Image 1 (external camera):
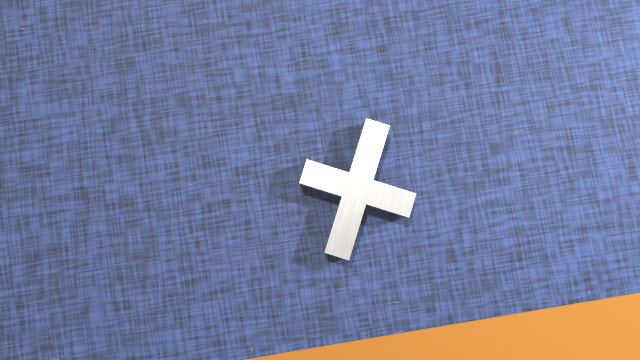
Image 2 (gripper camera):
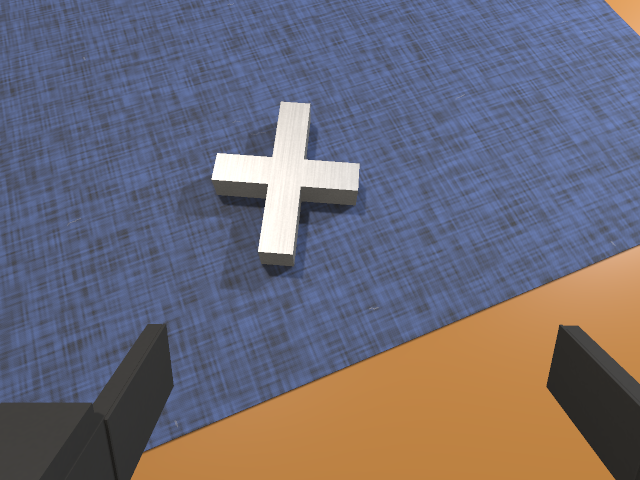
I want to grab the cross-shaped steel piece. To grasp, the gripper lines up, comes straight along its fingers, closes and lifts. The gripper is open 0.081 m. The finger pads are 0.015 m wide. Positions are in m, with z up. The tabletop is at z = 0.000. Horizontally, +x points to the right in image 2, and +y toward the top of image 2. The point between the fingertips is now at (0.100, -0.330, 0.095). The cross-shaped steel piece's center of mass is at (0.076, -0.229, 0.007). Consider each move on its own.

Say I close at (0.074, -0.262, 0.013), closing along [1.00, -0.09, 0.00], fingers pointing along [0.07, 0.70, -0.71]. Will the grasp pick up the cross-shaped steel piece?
Yes.

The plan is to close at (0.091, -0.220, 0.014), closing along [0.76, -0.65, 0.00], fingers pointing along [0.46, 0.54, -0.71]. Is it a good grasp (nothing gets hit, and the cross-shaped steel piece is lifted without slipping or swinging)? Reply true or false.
false

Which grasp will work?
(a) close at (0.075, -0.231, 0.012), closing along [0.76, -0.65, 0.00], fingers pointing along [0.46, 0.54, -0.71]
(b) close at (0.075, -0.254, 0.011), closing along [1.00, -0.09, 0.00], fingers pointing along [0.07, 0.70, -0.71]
(b)

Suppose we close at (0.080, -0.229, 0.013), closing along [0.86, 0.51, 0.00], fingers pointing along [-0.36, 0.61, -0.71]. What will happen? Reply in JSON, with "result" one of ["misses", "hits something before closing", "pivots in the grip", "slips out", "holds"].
{"result": "slips out"}

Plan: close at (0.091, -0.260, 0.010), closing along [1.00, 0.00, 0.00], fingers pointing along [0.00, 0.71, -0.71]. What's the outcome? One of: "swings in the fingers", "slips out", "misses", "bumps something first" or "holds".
holds

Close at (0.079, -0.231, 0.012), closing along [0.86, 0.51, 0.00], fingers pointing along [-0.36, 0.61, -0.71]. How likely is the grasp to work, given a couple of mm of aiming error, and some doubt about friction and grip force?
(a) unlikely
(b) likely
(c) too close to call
a

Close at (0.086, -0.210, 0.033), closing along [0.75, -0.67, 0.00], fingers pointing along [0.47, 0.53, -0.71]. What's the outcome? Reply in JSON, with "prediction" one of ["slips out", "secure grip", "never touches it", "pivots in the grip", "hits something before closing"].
{"prediction": "never touches it"}

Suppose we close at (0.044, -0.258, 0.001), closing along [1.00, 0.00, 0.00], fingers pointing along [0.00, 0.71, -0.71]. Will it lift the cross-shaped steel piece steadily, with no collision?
No

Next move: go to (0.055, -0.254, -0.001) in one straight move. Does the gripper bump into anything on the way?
Yes.

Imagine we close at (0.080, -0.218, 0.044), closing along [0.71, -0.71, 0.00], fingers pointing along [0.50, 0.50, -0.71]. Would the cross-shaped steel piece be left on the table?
Yes

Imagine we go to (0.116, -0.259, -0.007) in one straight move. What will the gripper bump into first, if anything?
The cross-shaped steel piece

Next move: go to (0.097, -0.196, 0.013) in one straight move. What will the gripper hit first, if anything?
Nothing
